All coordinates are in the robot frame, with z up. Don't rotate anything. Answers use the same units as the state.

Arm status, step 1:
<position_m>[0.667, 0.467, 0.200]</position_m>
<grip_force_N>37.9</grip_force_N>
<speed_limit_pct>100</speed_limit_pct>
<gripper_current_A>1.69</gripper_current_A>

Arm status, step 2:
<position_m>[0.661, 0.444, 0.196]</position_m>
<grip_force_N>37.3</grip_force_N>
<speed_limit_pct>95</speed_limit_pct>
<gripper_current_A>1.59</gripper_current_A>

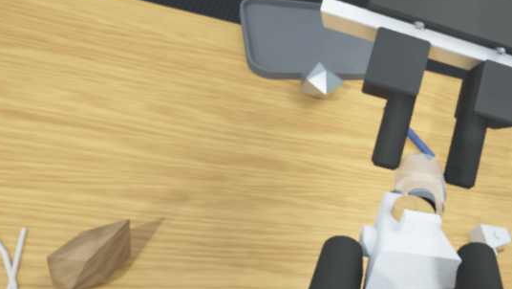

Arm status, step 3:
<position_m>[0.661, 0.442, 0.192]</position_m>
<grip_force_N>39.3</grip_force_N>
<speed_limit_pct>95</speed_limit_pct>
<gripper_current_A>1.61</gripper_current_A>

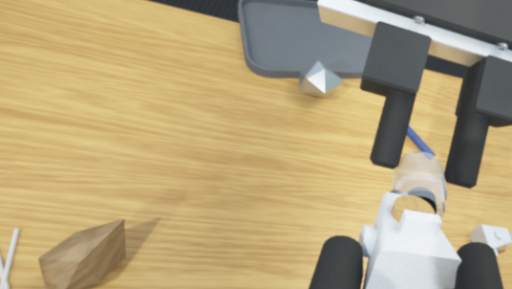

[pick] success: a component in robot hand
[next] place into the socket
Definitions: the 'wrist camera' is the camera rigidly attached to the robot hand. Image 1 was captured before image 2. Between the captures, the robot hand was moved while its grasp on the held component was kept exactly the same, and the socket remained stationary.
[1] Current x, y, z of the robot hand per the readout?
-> [0.661, 0.442, 0.192]

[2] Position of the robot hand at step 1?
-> [0.667, 0.467, 0.200]

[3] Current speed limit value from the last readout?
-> 95%
